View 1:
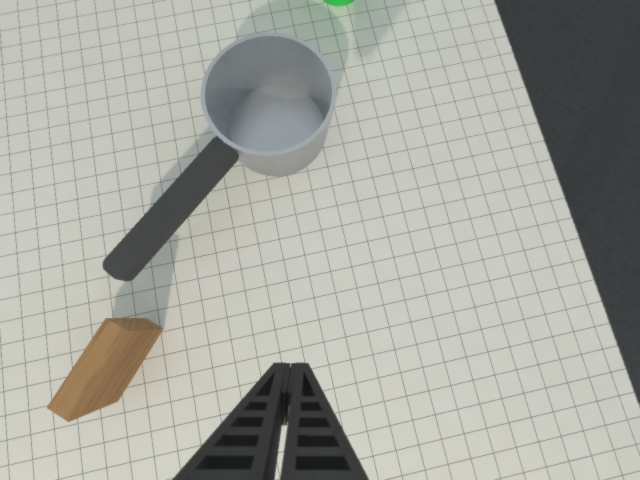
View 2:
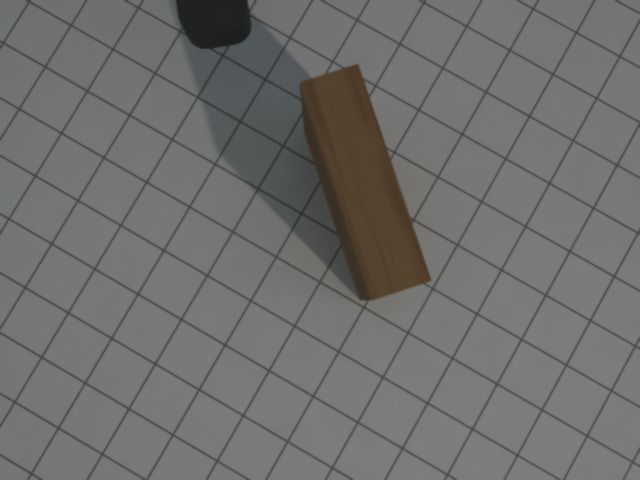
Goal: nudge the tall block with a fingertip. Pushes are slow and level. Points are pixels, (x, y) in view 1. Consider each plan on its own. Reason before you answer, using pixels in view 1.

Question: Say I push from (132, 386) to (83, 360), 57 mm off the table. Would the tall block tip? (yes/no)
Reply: Center of mass: (112, 363)
The push is 57 mm up, and the edge of the base is 9 mm past the center of mass.
Tipping takes table friction over about 0.2, and most tables have more.
Answer: yes

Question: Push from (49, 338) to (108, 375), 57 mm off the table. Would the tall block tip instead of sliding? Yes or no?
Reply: Center of mass: (112, 363)
The push is 57 mm up, and the edge of the base is 9 mm past the center of mass.
Tipping takes table friction over about 0.2, and most tables have more.
Answer: Yes
